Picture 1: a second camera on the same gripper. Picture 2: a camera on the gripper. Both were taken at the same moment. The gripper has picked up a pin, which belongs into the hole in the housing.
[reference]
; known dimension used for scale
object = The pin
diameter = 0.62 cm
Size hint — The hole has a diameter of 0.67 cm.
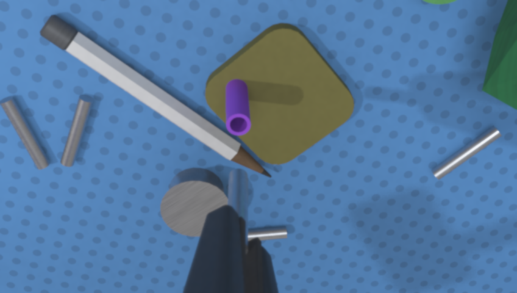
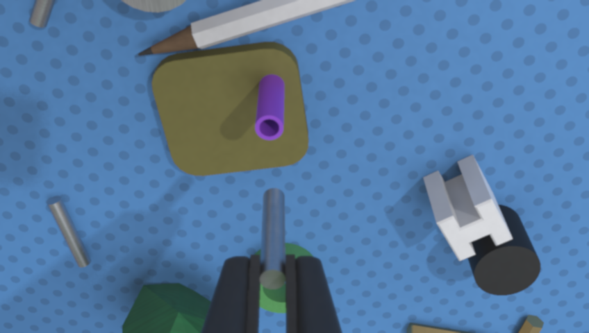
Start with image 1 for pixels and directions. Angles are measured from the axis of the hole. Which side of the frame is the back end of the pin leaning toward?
Left
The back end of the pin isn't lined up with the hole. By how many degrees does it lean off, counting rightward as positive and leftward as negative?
-2°
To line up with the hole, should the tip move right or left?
Right
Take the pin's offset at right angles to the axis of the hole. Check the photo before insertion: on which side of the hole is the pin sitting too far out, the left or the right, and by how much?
The left, 0.9 mm
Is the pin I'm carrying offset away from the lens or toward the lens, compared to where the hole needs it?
It's offset toward the lens.
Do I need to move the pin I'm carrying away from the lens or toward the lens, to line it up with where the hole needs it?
I need to move it away from the lens.
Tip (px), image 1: [238, 176]
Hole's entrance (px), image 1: [238, 124]
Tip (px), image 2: [273, 197]
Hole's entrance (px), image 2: [269, 127]
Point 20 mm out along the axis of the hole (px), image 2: [267, 160]
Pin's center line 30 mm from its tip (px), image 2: [272, 264]
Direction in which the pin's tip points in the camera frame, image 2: [-0.02, -0.52, 0.85]
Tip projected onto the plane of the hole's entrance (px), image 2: [276, 129]
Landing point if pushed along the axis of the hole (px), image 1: [236, 119]
